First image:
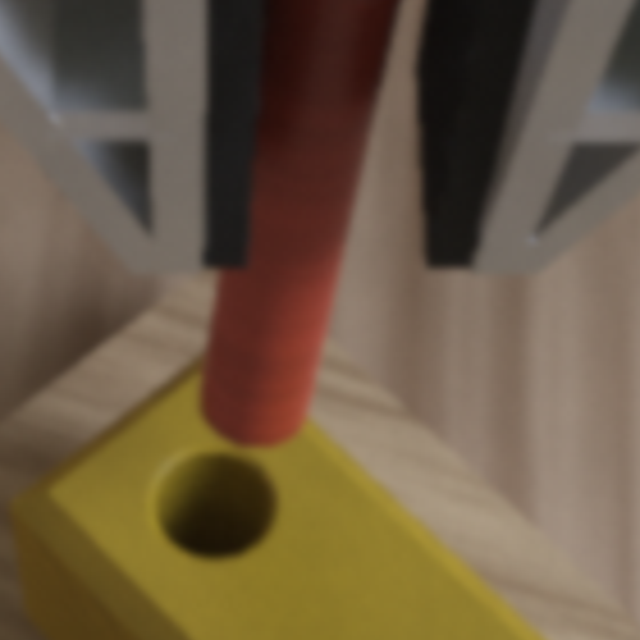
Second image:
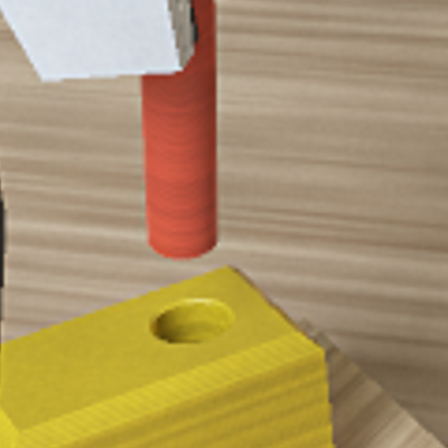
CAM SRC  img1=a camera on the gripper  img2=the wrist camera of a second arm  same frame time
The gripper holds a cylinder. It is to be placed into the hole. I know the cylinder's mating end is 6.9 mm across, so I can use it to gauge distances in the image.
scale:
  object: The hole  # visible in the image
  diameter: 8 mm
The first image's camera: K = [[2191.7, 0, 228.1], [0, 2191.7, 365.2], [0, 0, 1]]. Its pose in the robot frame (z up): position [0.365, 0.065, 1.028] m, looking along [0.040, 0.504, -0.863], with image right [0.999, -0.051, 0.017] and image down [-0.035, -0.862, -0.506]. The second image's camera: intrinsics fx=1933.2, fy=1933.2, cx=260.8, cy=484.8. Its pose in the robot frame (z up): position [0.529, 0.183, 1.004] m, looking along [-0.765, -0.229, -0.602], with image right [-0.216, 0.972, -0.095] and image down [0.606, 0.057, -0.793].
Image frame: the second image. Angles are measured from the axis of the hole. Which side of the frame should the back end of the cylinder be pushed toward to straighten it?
Left

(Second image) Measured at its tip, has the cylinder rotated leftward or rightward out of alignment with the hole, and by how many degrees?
Leftward, 5°

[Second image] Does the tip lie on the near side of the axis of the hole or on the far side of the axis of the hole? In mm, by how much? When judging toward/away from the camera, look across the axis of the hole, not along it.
near side, 3 mm

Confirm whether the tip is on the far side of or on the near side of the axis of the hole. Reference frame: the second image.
near side

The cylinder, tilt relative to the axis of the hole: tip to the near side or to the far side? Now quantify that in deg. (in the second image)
far side, 8°
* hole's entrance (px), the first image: [213, 502]
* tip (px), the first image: [253, 403]
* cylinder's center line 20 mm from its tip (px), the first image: [295, 185]
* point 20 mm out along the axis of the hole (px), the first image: [217, 346]
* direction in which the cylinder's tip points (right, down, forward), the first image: [-0.11, 0.61, 0.79]
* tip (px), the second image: [182, 237]
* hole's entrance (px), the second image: [191, 320]
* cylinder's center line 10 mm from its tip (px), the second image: [180, 151]
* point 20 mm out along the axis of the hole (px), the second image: [166, 144]
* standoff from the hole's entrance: 11 mm
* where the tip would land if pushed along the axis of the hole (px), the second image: [196, 334]
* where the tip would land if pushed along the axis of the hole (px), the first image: [248, 486]
